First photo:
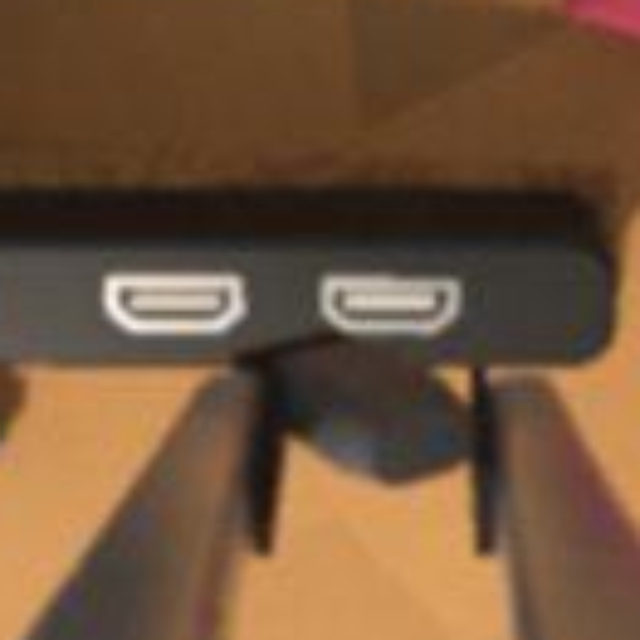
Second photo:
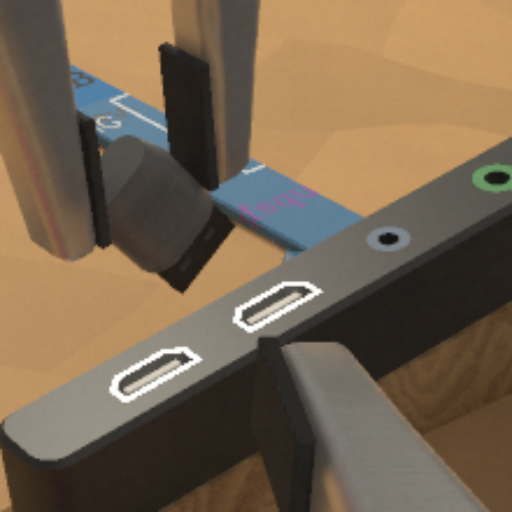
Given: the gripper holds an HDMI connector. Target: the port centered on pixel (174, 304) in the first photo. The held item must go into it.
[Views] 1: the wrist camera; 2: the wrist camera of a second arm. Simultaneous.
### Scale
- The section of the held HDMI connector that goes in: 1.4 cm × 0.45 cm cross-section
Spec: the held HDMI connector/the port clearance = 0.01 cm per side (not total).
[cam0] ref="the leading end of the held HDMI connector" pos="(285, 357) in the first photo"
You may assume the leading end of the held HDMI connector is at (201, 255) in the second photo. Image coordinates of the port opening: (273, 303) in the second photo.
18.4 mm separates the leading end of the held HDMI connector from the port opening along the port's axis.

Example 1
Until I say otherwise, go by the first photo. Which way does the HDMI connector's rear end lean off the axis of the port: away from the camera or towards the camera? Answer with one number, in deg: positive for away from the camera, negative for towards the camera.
-11
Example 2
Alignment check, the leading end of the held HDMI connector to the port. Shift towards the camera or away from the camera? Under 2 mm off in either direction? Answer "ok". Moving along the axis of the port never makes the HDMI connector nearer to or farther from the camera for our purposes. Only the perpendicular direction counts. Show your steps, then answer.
The first photo: leading end at (285, 357), port at (174, 304)
The second photo: leading end at (201, 255), port at (273, 303)
Let g be the gap along the axis, d the offset away from the first photo's camera, and s the offset to the right in the first photo
s ≈ 14.2 mm
In the first photo it looks 1.8 mm out along the axis: 0.39 g + 0.92 d - 0.08 s = 1.8
In the second photo it looks 8.7 mm out along the axis: 0.8 g + 0.55 d - 0.24 s = 8.7
Solving: g = 18.3 mm, d = -4.6 mm
So: away
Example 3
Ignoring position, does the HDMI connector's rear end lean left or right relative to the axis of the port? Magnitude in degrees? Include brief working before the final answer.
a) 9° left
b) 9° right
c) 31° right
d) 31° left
Leading end at (285, 357)
20 mm back along its center line: (379, 417)
If it were straight, that would be at (273, 434)
The difference has a component of 100.1 px right
At about 9.61 px/mm, that's 100.1 / 9.61 = 10.4 mm
Its rear end leans asin(10.4 / 20) = 31° that way, so its leading end points left
So: c
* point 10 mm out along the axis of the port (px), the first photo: (164, 335)
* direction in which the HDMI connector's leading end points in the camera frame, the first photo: [-0.55, -0.33, 0.77]
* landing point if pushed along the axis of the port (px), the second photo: (209, 343)
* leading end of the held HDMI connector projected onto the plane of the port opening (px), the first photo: (295, 298)
